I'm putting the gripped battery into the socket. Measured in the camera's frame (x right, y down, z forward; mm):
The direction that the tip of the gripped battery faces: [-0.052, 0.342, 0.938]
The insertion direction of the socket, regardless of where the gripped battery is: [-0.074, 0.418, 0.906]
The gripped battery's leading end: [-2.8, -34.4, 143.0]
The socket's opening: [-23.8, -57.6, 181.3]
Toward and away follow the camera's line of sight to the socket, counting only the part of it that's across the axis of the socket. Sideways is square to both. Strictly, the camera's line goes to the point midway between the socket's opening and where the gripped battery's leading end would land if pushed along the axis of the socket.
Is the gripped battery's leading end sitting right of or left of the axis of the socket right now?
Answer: right

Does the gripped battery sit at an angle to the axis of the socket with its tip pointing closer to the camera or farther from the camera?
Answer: farther

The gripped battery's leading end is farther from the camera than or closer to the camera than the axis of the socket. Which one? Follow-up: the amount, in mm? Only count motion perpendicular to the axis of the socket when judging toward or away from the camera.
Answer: closer, 37.8 mm

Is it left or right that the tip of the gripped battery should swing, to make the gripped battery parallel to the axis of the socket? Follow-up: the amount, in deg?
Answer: left, 1°
